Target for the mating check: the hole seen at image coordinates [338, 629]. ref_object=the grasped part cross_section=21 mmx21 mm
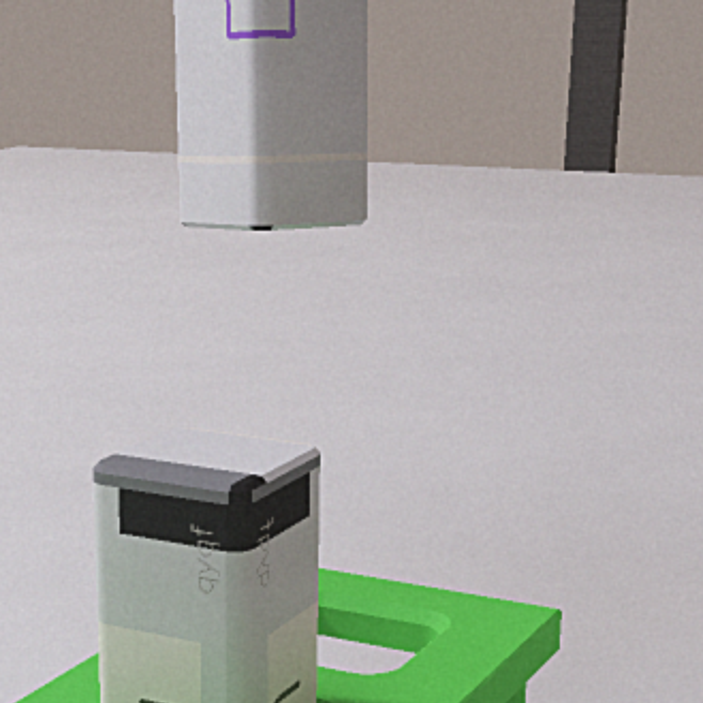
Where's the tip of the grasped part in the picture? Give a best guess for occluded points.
(273, 225)
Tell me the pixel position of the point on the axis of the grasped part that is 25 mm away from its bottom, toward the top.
(270, 45)
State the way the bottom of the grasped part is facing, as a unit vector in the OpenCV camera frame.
[0.02, 0.96, 0.29]
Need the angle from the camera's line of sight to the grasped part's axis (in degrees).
87°
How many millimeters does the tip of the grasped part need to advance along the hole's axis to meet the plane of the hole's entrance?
52.2 mm
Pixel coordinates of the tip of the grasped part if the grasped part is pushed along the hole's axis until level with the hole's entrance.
(271, 562)
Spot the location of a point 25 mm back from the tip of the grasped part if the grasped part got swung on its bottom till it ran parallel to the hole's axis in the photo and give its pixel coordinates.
(274, 45)
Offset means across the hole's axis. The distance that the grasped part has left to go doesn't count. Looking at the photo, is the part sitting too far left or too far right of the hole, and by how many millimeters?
Too far left, 10.0 mm
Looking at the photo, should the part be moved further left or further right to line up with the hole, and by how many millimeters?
Further right, 10.0 mm
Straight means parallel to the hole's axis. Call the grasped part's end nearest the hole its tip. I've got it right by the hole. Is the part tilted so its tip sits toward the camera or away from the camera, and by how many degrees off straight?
Tip toward the camera, 5°
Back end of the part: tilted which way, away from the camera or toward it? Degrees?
Away from the camera, 5°
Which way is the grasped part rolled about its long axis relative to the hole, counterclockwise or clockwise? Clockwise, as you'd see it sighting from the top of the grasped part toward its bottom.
Clockwise
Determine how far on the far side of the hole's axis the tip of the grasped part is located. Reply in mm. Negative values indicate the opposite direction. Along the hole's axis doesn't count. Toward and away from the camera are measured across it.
29.1
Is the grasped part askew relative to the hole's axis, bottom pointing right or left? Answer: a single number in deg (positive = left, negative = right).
-1
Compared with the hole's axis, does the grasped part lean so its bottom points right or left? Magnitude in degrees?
Right, 1°
